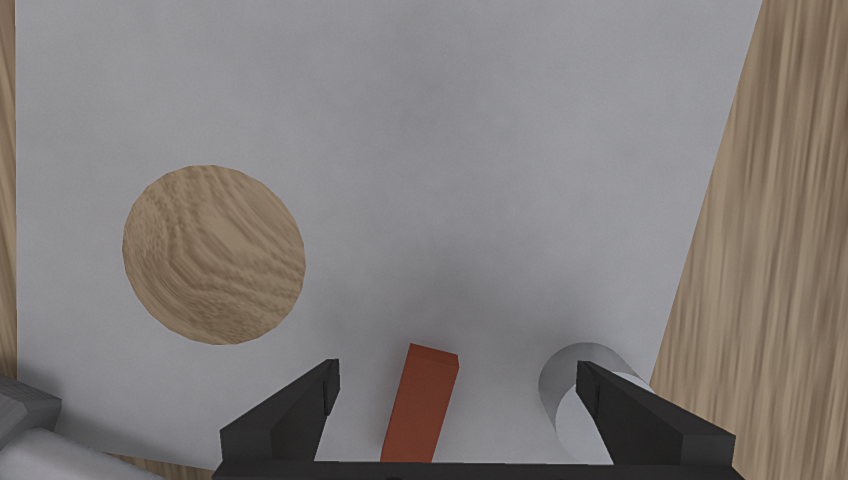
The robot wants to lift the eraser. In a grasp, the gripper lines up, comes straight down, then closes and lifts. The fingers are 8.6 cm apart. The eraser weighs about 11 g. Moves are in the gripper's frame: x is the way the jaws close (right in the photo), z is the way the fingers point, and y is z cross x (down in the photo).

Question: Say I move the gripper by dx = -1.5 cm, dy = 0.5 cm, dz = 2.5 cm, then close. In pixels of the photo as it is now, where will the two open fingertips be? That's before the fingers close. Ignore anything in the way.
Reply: (317, 356) and (519, 357)

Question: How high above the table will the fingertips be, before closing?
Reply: 0.6 cm

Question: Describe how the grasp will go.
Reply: It's held firmly, and lifts cleanly.
